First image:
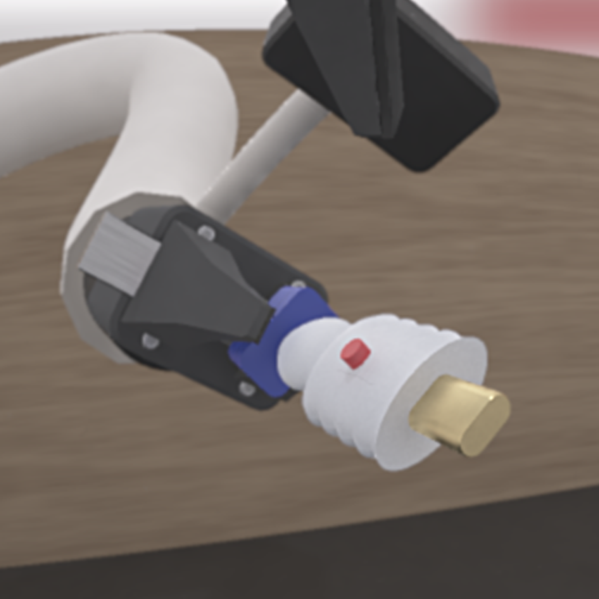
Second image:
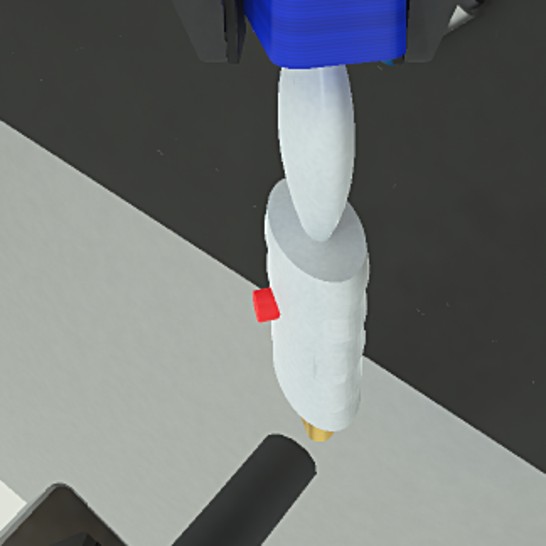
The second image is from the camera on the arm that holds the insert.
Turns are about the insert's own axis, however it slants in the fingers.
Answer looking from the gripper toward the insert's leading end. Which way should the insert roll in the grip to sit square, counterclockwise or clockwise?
clockwise

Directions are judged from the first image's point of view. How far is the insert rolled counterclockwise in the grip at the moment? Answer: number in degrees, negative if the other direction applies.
-16

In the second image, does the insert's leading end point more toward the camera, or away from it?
away

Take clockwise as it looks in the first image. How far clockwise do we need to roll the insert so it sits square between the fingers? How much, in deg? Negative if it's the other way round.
-16

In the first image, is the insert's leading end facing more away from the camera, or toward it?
toward

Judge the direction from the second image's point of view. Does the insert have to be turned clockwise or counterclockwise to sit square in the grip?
clockwise
